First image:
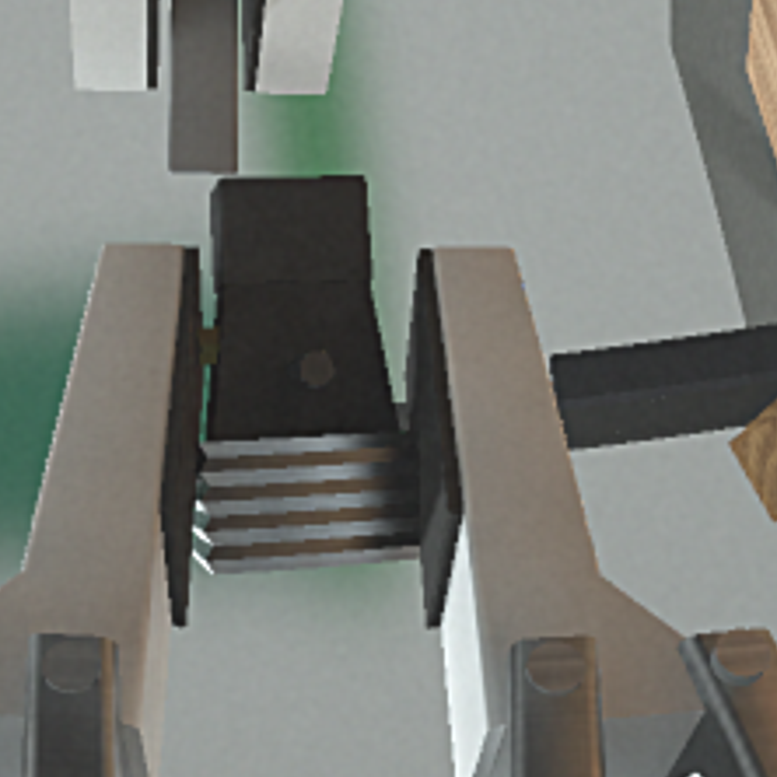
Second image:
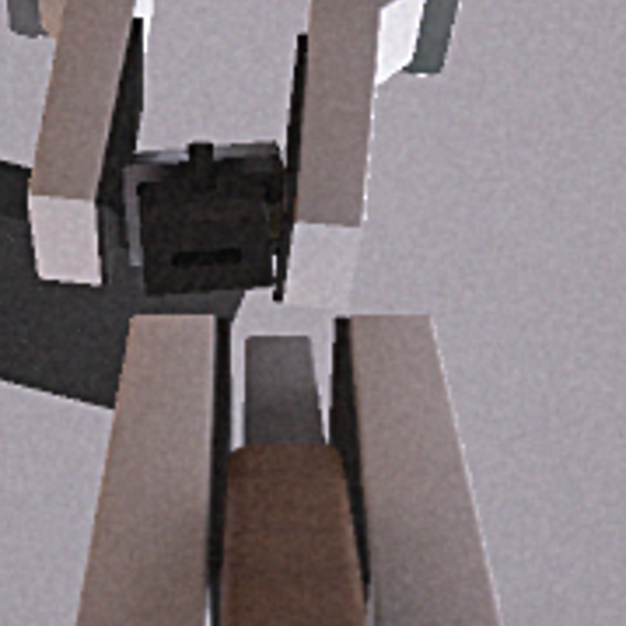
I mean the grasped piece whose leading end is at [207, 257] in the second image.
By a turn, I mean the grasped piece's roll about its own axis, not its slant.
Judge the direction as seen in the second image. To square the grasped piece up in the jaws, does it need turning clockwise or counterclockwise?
clockwise
